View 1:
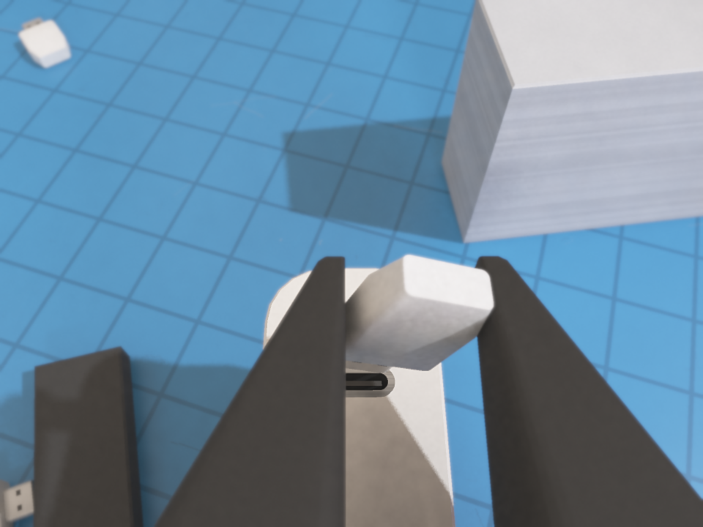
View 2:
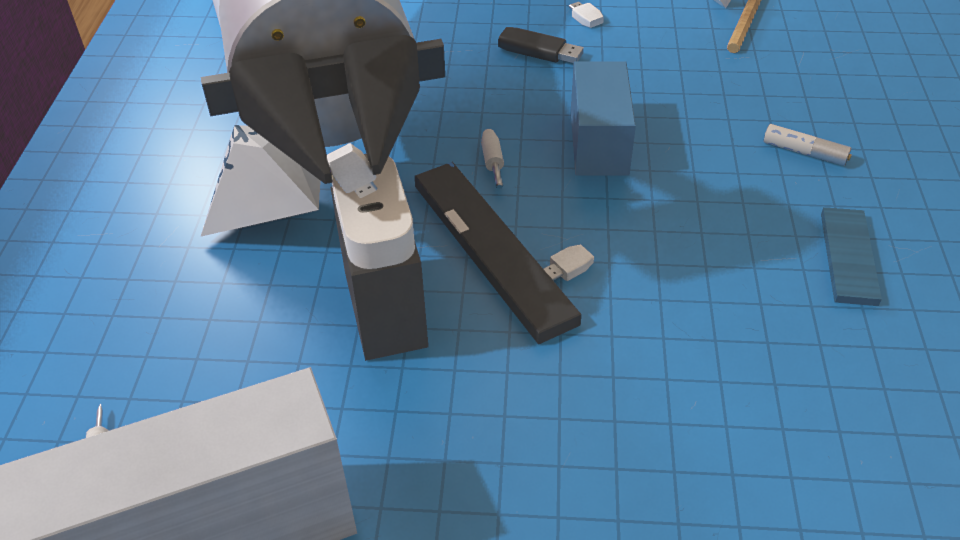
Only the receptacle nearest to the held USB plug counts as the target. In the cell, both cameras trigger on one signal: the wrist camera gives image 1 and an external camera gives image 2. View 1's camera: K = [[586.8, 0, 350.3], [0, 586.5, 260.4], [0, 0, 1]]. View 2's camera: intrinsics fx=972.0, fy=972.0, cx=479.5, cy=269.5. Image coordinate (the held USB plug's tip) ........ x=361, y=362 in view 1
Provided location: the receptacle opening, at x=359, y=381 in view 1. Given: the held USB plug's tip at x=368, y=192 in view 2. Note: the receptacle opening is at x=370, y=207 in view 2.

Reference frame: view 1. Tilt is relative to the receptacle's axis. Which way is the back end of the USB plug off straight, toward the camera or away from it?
Away from the camera, by 2.3°.
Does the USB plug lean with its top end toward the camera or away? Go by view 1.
away
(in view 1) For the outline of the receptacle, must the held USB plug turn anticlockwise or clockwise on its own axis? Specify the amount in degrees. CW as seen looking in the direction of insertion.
0.0°
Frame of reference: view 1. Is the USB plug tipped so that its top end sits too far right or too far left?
right
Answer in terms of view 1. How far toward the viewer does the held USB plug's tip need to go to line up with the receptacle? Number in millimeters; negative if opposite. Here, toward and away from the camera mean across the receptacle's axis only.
0
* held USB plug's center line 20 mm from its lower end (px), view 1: x=429, y=300
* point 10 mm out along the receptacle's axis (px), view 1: x=361, y=357
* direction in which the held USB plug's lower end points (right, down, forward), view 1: [-0.37, 0.49, 0.79]
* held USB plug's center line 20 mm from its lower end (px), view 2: x=345, y=160
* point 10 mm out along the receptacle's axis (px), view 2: x=368, y=188
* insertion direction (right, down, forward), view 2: [0.02, 0.69, 0.72]
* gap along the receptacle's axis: 8 mm
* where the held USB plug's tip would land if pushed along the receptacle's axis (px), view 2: x=370, y=207
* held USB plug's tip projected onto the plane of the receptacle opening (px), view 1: x=360, y=381
